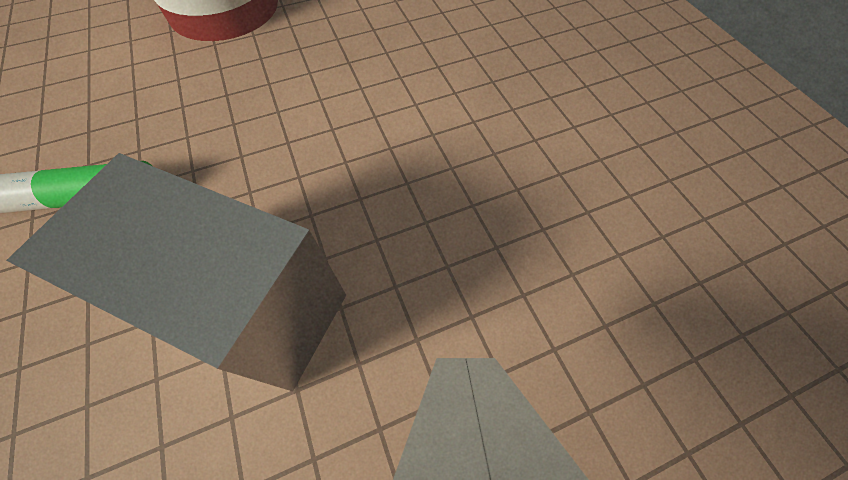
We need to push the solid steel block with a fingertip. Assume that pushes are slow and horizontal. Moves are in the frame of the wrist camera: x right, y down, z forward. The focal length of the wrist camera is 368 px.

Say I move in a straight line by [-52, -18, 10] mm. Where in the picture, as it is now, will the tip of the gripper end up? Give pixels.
[269, 295]

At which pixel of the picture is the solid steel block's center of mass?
[212, 281]

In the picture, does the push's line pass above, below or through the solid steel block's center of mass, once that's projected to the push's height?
Through it

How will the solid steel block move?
It slides along with almost no turn.

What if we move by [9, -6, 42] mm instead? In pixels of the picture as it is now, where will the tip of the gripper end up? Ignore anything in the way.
[477, 315]
